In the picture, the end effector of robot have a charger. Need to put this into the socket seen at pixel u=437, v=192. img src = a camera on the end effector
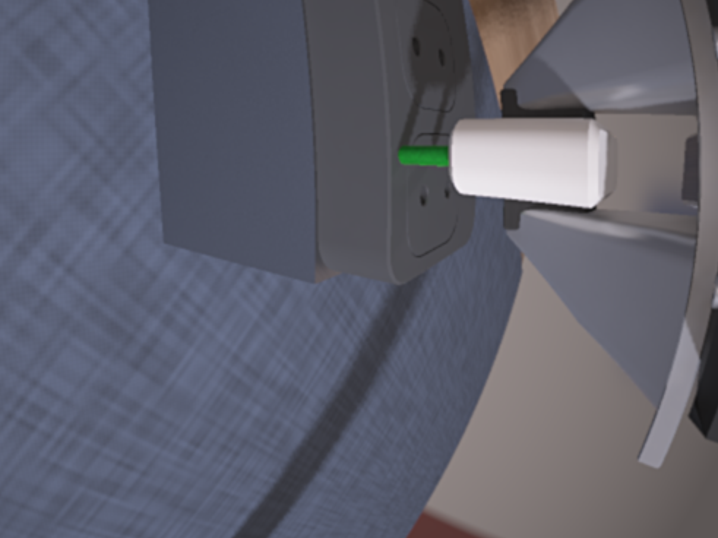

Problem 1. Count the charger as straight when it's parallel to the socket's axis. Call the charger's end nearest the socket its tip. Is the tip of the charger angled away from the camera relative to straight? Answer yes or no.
yes

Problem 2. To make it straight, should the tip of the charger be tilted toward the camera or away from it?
The tip should be tilted 8° toward the camera.

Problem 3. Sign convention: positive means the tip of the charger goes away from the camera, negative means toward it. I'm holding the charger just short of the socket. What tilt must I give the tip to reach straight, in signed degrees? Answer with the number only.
-8

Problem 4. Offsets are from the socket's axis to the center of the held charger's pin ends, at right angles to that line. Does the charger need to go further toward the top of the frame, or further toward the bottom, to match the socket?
Further toward the bottom

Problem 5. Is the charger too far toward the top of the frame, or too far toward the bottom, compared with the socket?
Too far toward the top

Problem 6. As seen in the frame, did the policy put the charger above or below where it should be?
Above

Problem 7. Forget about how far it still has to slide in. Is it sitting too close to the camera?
Yes

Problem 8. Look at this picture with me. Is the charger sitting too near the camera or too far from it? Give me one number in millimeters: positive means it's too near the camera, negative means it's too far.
+15.6 mm
